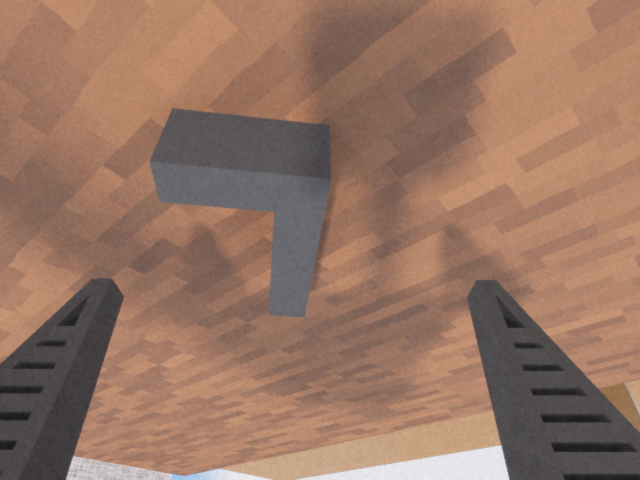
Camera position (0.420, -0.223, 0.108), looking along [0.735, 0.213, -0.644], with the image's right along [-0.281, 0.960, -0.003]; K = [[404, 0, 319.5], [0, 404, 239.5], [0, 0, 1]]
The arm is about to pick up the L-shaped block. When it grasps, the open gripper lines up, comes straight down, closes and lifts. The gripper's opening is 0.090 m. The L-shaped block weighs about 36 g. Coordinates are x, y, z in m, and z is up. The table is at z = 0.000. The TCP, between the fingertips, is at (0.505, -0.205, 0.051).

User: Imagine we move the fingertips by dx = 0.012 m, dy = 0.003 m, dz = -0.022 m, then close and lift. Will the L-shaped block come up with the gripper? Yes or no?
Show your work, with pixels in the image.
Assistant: Open fingertips: (153, 250) and (441, 251)
Their height above the table: 0.029 m
Way in: clear.
Between the pads: nothing. They close 0.004 m short of it.
Answer: No

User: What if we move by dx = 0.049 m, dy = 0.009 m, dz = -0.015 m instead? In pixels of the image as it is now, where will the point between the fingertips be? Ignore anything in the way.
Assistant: (289, 327)

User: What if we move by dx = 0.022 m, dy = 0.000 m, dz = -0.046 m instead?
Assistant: (286, 215)

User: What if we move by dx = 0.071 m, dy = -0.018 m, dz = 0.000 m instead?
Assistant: (203, 381)
